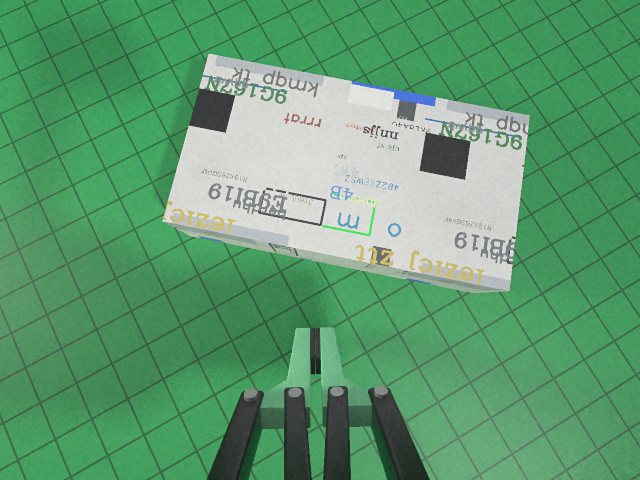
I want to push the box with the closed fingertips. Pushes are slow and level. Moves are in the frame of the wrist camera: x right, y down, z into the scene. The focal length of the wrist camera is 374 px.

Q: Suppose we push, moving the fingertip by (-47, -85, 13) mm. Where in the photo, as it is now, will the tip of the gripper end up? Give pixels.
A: (219, 156)

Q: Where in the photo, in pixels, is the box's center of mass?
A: (348, 180)

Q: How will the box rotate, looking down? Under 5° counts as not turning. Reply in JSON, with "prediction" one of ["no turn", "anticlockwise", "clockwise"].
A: {"prediction": "clockwise"}
